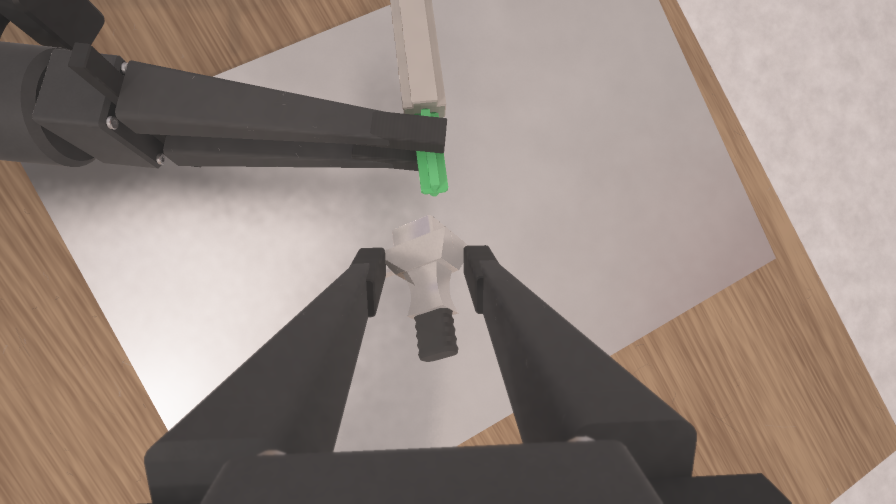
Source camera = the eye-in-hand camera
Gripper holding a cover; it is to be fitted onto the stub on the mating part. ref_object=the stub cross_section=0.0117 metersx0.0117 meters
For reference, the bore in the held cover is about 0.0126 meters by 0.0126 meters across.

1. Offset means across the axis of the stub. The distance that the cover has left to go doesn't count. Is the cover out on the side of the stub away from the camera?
No
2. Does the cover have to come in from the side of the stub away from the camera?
No
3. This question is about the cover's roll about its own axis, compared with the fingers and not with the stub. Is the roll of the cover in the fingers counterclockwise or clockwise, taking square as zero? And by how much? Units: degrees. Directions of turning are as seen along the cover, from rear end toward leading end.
Counterclockwise, 30 deg
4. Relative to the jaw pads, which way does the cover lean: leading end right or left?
Left
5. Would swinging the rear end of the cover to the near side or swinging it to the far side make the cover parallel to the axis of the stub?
Far side
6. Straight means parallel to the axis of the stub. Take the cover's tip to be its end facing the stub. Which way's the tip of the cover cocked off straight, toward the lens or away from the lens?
Away
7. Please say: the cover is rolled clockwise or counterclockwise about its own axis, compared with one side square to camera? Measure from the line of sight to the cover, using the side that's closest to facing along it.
Counterclockwise
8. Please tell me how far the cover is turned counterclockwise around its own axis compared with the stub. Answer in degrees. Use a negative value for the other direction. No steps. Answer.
+29
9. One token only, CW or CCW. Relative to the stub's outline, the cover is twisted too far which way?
CCW
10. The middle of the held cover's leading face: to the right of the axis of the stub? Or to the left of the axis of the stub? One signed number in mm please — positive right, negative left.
-7.3
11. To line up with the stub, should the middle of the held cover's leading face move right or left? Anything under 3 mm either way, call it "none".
Right
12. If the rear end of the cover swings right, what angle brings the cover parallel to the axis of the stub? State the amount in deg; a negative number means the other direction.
-1
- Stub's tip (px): x=435, y=193
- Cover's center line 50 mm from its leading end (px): x=438, y=353
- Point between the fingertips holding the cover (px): x=424, y=261
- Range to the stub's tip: 20.0 cm
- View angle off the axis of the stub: 70 deg
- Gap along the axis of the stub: 18.7 mm
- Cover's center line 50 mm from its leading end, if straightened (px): x=437, y=358
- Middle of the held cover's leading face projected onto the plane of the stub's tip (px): x=416, y=187
